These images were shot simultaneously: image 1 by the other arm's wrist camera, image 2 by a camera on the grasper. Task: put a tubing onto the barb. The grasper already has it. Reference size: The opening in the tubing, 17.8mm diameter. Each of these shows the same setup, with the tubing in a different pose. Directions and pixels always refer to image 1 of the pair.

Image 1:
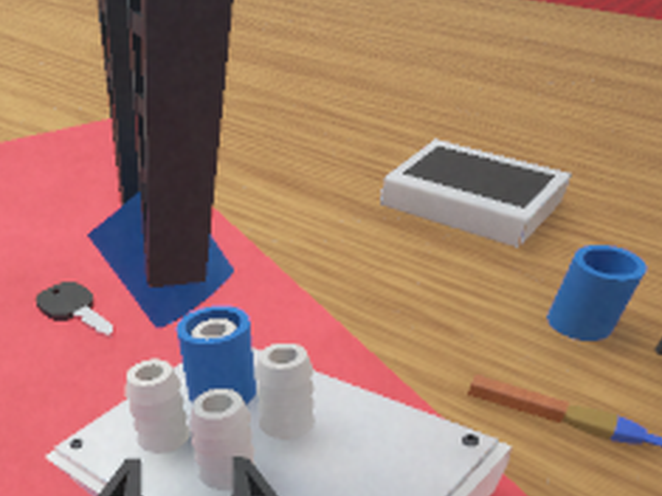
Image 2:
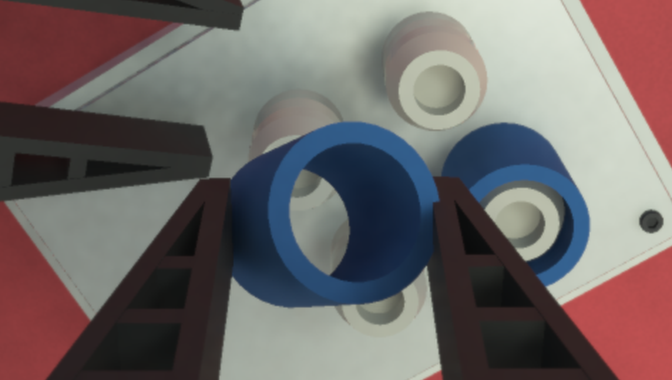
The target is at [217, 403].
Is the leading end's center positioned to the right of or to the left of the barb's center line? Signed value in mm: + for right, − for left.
-1.8
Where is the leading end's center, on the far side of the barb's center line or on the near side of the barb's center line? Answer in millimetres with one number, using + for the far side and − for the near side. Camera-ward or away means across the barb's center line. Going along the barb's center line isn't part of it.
-0.2
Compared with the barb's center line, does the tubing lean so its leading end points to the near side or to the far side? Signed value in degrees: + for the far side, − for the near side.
-16.6

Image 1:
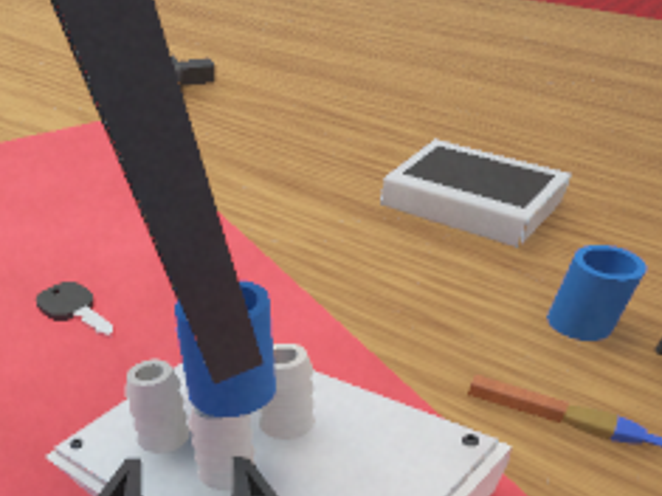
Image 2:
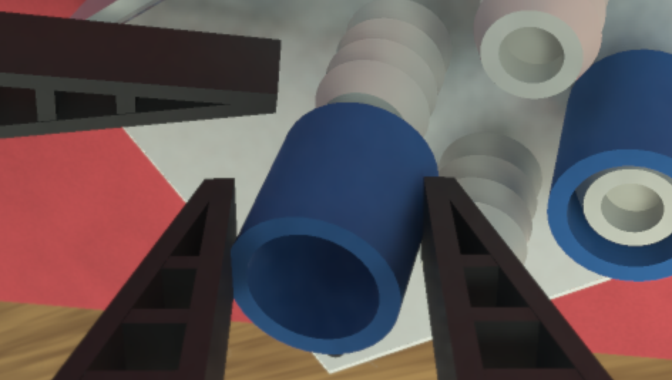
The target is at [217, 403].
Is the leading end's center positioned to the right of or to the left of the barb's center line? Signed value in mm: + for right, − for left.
4.6
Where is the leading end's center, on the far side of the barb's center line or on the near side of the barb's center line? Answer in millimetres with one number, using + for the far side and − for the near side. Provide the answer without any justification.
0.8
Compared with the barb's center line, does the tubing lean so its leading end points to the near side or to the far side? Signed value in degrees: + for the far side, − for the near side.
0.0

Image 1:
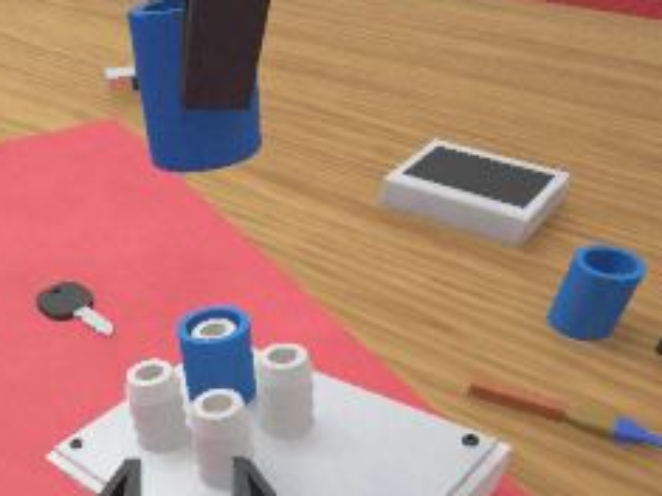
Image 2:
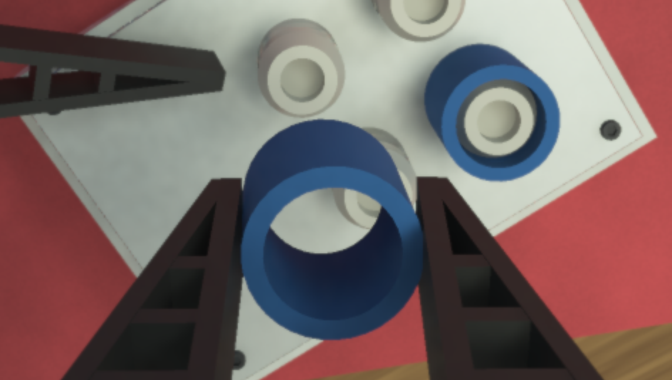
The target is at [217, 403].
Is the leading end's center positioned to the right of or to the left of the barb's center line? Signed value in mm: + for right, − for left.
5.3
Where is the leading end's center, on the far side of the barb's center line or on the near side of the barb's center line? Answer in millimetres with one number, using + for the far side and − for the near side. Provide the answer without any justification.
1.4
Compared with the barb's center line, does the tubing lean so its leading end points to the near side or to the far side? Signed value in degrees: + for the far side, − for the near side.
-0.1

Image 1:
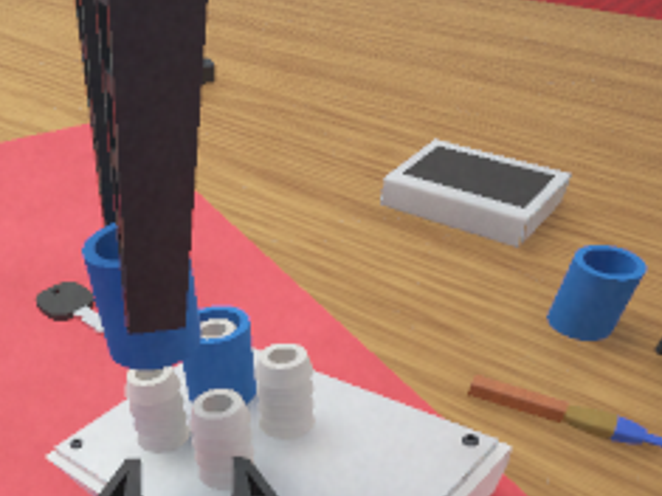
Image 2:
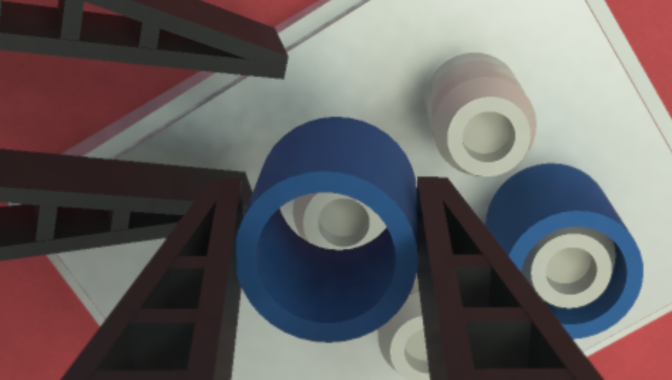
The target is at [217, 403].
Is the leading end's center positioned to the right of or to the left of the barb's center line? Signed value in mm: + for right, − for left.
-13.0
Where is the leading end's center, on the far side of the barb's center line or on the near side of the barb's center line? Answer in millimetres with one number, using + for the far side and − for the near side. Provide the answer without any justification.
-2.9
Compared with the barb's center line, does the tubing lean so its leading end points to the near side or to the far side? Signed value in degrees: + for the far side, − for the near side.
3.7
